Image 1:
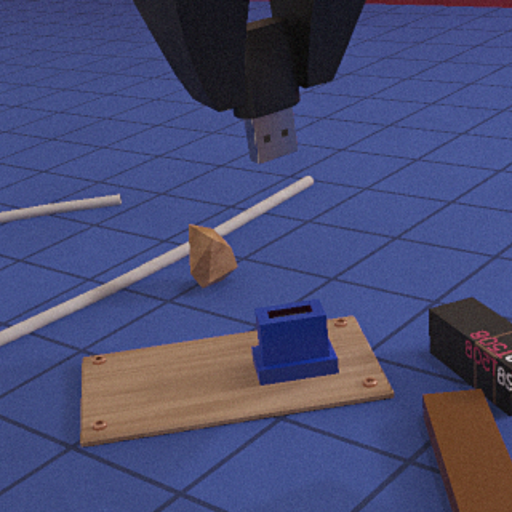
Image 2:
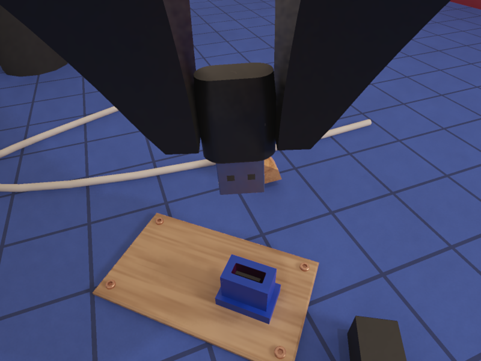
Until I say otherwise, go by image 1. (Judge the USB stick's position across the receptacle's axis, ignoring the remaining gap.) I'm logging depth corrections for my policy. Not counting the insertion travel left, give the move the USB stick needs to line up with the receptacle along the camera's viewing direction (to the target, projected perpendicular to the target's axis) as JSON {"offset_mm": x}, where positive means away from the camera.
{"offset_mm": 3.8}
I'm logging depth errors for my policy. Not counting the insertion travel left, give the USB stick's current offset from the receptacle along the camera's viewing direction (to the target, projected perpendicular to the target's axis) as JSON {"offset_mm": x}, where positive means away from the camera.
{"offset_mm": -3.8}
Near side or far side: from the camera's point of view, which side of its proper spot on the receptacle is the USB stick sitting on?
Near side
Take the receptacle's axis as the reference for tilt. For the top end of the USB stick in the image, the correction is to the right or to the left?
right
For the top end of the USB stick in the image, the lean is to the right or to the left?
left
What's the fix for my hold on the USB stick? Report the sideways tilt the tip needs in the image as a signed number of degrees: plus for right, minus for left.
-3°
